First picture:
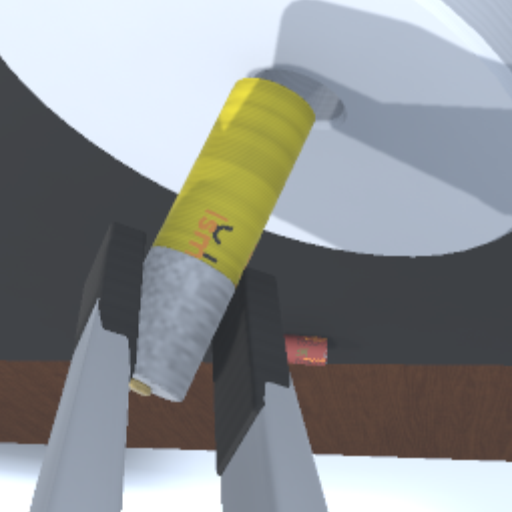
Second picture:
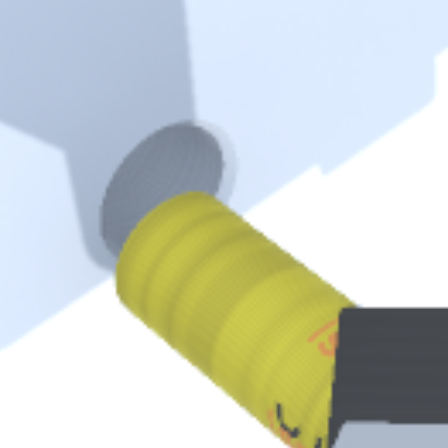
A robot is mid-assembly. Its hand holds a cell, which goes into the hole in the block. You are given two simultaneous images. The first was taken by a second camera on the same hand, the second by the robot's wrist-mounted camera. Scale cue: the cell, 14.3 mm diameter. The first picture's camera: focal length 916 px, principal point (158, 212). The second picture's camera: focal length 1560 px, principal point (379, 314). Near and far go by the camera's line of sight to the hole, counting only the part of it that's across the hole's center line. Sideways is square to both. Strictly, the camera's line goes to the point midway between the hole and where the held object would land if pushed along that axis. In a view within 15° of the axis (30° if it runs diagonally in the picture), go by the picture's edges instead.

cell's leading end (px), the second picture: (170, 252)
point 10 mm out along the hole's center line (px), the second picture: (230, 244)
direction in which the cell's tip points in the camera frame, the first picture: [0.44, -0.86, 0.27]
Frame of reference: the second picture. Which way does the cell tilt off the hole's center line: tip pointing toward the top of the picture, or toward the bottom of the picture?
down
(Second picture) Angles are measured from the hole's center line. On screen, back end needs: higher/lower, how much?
Lower, 2°
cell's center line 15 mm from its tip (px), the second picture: (267, 330)
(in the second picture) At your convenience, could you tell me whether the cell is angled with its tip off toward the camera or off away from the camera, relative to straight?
Toward
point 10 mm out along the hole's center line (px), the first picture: (275, 150)
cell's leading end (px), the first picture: (275, 101)
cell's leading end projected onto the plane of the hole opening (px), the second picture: (148, 234)
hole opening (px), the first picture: (298, 100)
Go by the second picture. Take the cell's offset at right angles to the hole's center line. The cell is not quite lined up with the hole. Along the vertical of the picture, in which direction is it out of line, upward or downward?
Downward
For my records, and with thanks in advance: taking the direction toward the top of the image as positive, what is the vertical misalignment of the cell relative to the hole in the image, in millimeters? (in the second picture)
-4.5 mm
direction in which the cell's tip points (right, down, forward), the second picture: [-0.69, -0.51, 0.52]
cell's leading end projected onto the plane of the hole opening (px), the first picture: (284, 83)
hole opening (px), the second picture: (170, 194)
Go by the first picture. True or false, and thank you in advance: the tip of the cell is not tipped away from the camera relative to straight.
True
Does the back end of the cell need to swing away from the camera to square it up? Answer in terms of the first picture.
No
